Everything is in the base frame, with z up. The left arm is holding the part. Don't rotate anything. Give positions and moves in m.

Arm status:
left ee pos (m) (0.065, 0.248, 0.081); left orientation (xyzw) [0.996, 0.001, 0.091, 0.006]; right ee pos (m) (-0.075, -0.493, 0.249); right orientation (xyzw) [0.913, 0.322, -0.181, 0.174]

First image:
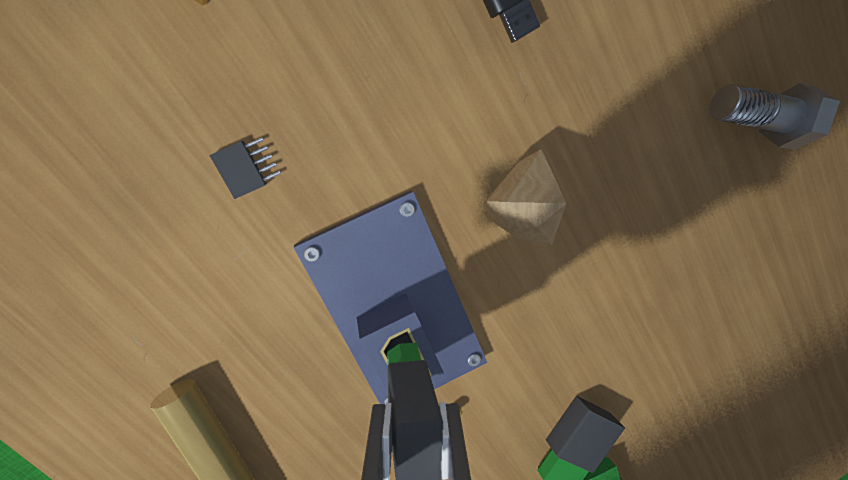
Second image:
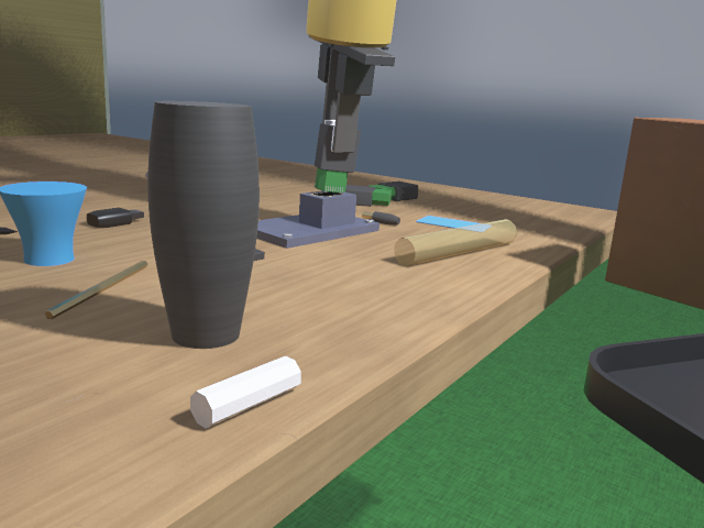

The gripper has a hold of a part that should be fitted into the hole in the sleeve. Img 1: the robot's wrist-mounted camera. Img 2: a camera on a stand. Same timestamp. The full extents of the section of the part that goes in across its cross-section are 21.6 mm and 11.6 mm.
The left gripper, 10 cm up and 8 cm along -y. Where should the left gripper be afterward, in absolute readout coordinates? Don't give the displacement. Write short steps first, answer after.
Now at (0.065, 0.248, 0.081)
Move by (0.000, -0.080, 0.100)
x: 0.065 + 0.000 = 0.065
y: 0.248 - 0.080 = 0.168
z: 0.081 + 0.100 = 0.181
=> (0.065, 0.168, 0.181)

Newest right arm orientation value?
[0.913, 0.322, -0.181, 0.174]
